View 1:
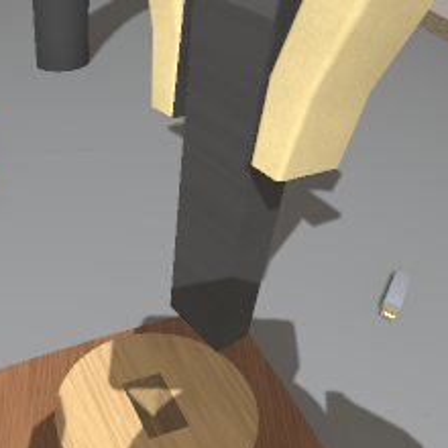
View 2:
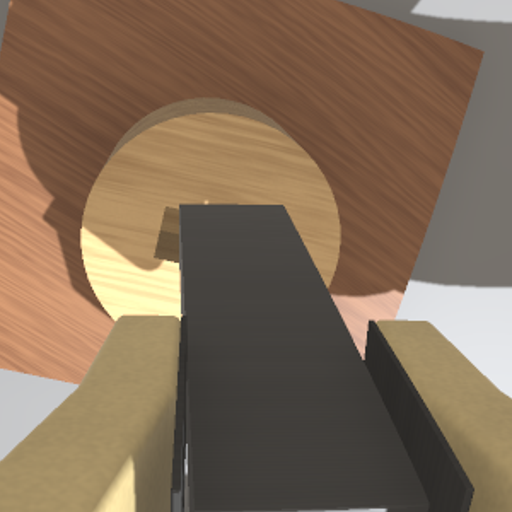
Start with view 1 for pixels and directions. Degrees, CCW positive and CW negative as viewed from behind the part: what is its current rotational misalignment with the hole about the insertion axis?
13°
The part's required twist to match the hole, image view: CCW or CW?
CW
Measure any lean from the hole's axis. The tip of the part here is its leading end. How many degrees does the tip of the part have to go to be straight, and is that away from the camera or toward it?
2°, toward the camera
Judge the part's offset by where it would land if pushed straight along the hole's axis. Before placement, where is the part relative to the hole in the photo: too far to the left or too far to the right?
It's too far to the right.
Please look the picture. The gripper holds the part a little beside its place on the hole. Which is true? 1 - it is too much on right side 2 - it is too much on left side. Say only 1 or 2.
1
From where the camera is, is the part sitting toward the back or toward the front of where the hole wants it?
back
